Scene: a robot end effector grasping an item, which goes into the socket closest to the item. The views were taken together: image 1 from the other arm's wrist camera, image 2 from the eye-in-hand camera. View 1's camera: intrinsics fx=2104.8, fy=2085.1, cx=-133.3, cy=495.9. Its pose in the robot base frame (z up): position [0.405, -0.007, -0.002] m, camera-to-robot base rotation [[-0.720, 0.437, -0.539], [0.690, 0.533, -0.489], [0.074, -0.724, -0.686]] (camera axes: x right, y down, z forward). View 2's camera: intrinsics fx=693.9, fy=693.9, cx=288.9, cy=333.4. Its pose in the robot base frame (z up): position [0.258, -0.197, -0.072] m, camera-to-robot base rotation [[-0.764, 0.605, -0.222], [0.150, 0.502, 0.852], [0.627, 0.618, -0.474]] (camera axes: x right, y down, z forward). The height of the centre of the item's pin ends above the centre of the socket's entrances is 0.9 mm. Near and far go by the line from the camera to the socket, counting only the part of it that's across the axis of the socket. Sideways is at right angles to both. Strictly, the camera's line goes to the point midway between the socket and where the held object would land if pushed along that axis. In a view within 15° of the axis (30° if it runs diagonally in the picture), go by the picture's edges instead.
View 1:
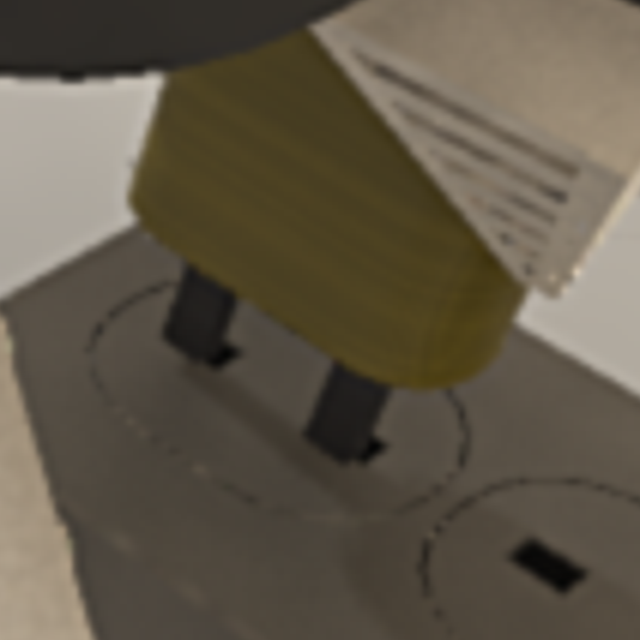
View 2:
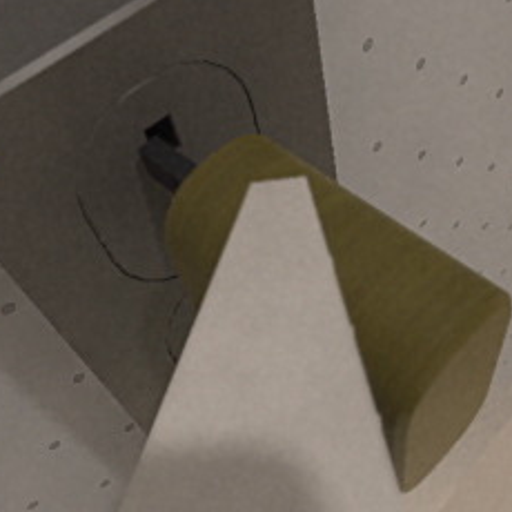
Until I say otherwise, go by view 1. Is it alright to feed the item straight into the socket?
Not yet. Tilt the item's rear end 5 degrees left and 5 degrees to the near side, pivoting on its tip. Move the item 1.9 mm right and 3.2 mm to the far side. Then slide it straight in.
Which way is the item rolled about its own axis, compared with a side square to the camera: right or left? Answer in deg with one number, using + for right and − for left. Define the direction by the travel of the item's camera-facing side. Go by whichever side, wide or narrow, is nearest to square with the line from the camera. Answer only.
-25
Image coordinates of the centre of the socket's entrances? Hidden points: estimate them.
(277, 391)
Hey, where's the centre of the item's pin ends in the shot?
(258, 397)
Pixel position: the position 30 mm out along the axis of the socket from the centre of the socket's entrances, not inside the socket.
(333, 187)
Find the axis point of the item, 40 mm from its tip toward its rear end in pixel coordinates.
(371, 109)
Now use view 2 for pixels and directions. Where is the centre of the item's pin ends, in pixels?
(168, 196)
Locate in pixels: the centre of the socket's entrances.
(181, 183)
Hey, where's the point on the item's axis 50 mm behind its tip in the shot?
(376, 353)
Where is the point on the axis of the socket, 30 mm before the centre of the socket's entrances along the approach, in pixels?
(282, 276)
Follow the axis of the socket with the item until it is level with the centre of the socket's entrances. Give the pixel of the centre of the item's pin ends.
(165, 193)
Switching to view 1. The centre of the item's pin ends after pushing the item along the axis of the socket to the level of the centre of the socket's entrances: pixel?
(256, 403)
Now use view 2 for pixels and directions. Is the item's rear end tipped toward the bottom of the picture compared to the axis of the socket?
No
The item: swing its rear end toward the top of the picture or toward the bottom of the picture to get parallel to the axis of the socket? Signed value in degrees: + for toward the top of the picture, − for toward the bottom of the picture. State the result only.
-6
